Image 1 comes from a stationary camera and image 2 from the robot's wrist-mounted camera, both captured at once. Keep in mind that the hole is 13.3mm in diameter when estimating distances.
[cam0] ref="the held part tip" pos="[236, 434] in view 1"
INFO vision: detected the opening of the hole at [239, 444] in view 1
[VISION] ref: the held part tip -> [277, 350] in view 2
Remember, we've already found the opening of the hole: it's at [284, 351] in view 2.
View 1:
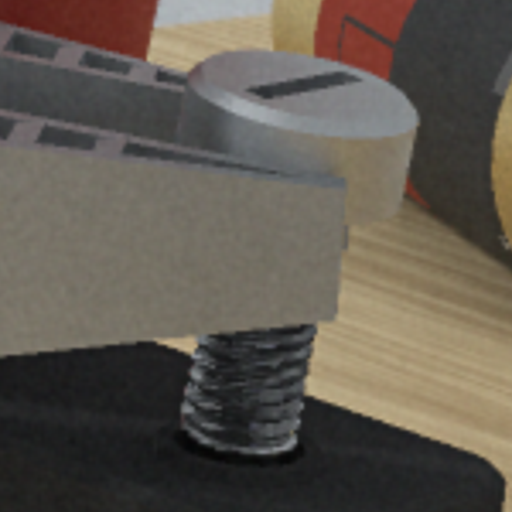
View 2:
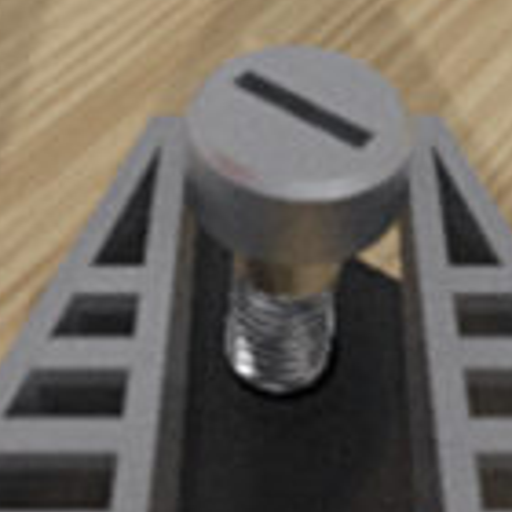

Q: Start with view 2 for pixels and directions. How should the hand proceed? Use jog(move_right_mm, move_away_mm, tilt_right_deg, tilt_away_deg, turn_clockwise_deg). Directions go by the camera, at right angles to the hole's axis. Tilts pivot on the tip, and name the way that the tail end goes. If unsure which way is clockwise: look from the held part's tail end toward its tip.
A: jog(0.8, 0.3, -4, -5, 0)

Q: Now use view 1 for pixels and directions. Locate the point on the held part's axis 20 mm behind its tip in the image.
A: [272, 249]

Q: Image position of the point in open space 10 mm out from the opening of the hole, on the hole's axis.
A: [248, 348]

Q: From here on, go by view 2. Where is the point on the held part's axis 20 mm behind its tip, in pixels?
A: [289, 230]

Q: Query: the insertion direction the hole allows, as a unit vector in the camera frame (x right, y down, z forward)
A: [0.00, 0.77, 0.64]

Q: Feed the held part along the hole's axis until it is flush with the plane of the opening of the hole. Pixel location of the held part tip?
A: [277, 354]

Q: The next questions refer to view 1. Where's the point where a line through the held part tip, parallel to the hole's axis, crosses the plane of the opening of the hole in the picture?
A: [235, 441]
